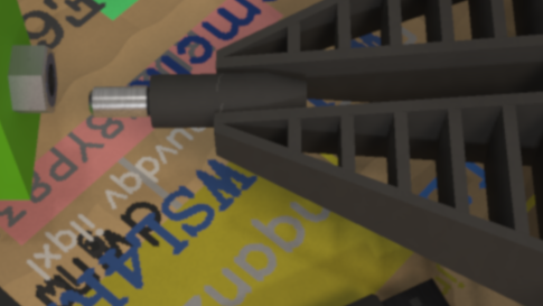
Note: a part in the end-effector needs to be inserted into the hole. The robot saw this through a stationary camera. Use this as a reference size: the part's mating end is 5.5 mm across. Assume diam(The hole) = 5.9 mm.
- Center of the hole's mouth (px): (51, 80)
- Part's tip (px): (90, 102)
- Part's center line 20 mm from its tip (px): (203, 100)
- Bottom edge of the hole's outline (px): (51, 96)
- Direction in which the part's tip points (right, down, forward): [-1.00, 0.01, 0.01]
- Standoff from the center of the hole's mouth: 6.9 mm
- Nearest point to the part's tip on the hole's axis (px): (90, 79)

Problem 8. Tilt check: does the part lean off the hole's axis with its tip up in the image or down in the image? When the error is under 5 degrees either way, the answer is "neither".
neither
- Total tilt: 1 degree
